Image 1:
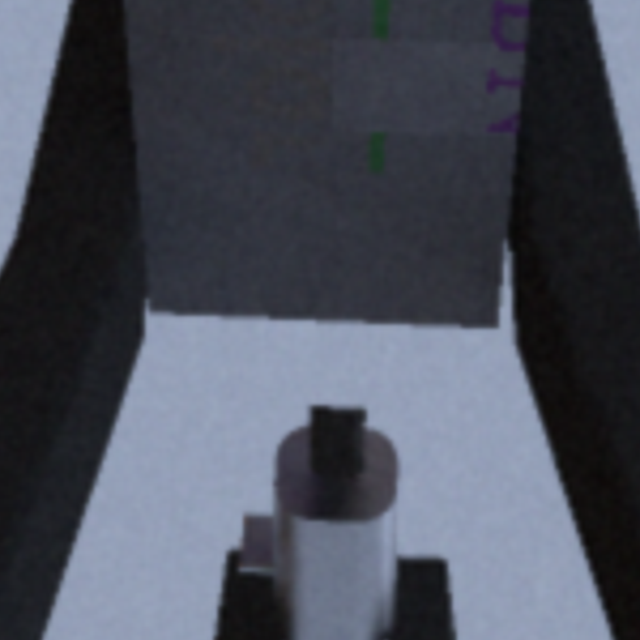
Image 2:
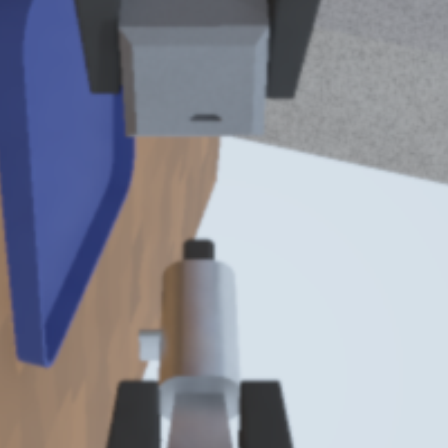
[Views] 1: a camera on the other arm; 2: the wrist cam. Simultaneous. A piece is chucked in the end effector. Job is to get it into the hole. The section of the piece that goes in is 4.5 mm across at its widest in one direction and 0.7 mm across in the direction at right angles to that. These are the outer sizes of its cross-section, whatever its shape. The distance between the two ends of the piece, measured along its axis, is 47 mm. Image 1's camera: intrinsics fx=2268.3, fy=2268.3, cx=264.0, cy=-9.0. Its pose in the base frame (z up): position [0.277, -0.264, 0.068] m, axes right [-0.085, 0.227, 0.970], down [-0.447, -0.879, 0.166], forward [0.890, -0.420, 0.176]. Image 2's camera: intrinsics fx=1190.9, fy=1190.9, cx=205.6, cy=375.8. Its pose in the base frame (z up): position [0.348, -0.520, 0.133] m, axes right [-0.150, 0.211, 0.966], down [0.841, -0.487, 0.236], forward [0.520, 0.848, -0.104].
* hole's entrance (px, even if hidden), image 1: x=356, y=161
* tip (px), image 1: x=337, y=410
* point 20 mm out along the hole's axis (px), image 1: x=353, y=334
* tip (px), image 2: x=198, y=240
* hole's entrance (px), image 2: x=204, y=118
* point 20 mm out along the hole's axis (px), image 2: x=205, y=202
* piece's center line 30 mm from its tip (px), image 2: x=199, y=404
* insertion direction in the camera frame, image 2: [-0.01, -0.77, 0.64]
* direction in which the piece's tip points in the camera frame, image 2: [-0.01, -0.77, 0.64]
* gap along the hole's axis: 28.9 mm
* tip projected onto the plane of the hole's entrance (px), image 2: x=198, y=114
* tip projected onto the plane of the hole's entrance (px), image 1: x=340, y=169

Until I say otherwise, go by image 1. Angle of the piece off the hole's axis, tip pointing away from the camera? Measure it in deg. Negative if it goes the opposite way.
0

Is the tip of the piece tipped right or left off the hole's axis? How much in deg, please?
0°

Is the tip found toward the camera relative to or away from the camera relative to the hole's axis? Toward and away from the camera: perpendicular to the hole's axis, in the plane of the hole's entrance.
toward

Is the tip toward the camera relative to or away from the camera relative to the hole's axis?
toward

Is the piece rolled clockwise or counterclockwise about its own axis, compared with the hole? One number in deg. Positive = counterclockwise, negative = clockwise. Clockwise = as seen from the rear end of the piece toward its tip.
0

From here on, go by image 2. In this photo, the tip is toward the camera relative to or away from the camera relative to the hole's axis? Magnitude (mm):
toward, 0.8 mm

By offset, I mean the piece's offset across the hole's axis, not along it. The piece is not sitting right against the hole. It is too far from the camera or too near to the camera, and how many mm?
Too near to the camera, by 0.8 mm.
